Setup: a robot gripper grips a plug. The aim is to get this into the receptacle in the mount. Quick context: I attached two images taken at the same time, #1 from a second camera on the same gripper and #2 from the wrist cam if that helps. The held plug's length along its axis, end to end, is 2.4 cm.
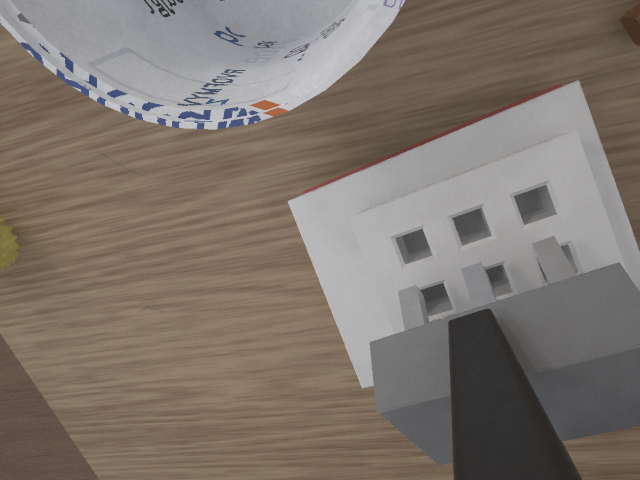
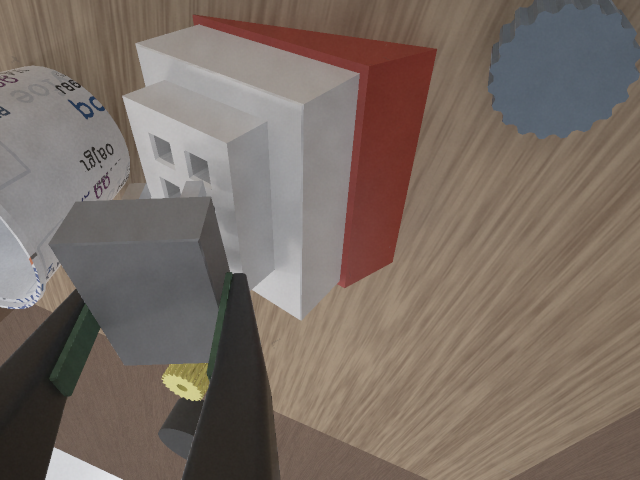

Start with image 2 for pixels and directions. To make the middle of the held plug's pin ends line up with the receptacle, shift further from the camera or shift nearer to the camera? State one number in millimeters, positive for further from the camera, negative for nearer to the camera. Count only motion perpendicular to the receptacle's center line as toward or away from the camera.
2
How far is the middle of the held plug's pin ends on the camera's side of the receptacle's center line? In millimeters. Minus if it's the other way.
2
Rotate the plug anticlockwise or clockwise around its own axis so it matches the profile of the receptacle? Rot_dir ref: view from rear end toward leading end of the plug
Clockwise
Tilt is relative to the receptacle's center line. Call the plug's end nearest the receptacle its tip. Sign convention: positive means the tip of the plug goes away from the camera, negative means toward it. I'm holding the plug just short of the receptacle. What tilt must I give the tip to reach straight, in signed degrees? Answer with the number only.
-29
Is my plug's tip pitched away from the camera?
Yes.
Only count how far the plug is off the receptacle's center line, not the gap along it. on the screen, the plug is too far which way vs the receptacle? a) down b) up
a
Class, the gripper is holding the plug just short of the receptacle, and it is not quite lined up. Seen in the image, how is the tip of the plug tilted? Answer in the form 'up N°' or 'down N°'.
up 25°
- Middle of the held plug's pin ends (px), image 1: (483, 289)
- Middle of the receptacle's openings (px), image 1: (482, 255)
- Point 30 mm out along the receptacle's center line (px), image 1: (502, 300)
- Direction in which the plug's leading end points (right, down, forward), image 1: [0.00, -0.69, 0.72]
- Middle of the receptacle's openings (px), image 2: (188, 203)
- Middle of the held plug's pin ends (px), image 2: (182, 230)
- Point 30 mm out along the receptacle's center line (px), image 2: (72, 274)
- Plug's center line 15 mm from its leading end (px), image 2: (166, 278)
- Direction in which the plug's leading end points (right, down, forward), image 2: [-0.01, -0.68, 0.74]
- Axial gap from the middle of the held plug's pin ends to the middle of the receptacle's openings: 6 mm
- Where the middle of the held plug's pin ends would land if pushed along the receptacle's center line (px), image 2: (203, 217)
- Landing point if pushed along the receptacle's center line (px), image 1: (481, 281)
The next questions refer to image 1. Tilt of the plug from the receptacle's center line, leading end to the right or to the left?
Left
